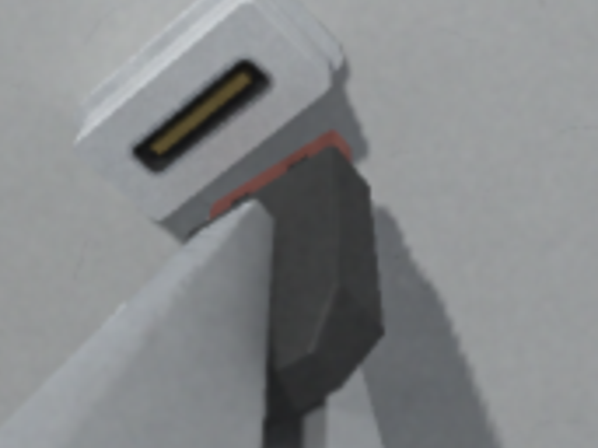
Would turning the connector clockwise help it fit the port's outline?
No.
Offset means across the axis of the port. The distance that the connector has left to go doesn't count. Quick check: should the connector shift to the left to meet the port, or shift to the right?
It should shift to the left.
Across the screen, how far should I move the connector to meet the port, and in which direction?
13.0 mm to the left
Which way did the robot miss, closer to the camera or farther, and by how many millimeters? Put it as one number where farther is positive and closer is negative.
+6.9 mm
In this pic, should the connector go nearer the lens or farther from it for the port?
Nearer
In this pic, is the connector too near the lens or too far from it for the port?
Too far
